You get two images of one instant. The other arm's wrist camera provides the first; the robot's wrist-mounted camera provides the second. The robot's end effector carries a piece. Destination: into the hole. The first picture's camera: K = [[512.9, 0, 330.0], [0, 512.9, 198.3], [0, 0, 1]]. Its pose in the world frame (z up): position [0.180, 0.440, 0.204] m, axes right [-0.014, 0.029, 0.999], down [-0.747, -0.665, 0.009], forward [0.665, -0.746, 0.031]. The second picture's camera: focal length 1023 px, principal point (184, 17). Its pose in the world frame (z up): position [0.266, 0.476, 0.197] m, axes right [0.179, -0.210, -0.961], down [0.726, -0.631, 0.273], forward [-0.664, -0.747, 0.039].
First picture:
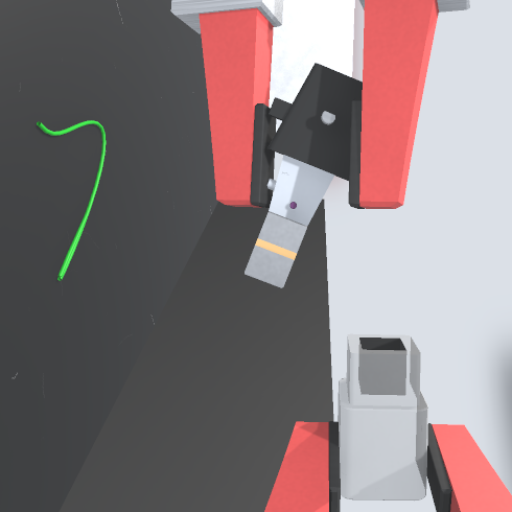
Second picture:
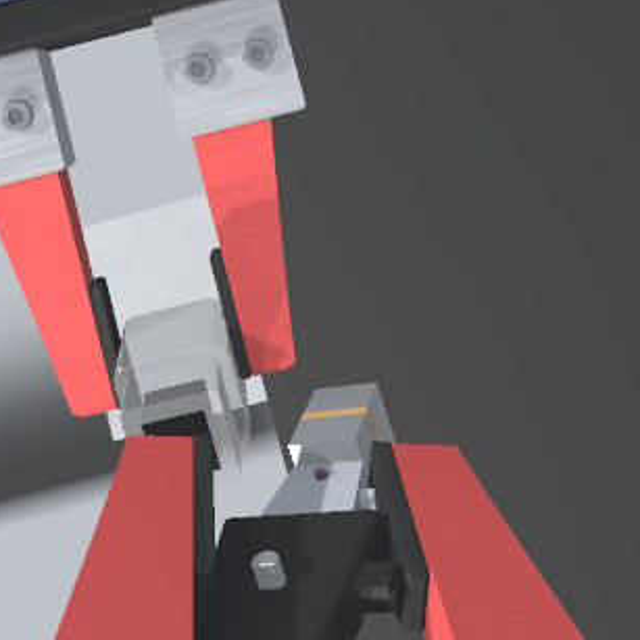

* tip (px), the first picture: (264, 277)
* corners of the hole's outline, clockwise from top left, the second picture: (140, 424), (204, 409), (220, 469), (157, 484)

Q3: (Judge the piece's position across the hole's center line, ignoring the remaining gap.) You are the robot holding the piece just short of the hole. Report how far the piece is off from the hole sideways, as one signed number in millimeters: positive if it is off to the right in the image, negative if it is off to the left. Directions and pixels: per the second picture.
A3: +19.6 mm

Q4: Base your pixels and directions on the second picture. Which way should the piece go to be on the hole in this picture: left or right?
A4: left

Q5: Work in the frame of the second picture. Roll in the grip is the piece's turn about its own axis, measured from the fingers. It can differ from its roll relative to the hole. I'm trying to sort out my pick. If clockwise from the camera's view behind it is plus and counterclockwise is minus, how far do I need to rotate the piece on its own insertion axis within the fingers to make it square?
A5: 21°

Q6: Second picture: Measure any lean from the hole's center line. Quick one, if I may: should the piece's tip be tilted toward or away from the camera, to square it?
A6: Away
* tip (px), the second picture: (355, 414)

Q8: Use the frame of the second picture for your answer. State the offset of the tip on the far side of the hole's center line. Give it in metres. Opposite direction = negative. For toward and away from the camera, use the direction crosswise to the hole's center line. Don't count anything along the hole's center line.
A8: -0.0089

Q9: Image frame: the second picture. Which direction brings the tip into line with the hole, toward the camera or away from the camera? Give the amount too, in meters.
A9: away, 0.0089 m
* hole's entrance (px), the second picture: (180, 447)
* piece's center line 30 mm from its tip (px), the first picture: (330, 111)
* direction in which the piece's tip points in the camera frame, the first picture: [-0.37, 0.93, 0.02]
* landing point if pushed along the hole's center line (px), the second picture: (340, 360)
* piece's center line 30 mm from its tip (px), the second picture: (275, 621)
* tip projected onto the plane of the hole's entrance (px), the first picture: (263, 351)
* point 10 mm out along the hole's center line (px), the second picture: (178, 496)

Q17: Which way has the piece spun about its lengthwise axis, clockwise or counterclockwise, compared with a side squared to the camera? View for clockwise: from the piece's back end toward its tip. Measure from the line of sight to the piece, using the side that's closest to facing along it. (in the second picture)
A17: counterclockwise
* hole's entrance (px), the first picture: (382, 343)

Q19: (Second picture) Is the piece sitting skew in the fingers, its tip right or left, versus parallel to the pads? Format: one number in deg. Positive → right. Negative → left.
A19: 21
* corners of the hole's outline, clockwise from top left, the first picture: (359, 337), (400, 338), (406, 350), (362, 349)
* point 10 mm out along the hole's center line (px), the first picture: (383, 288)
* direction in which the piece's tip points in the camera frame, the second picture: [0.36, -0.18, 0.91]

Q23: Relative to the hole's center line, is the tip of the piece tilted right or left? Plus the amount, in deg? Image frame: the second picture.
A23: right, 20°
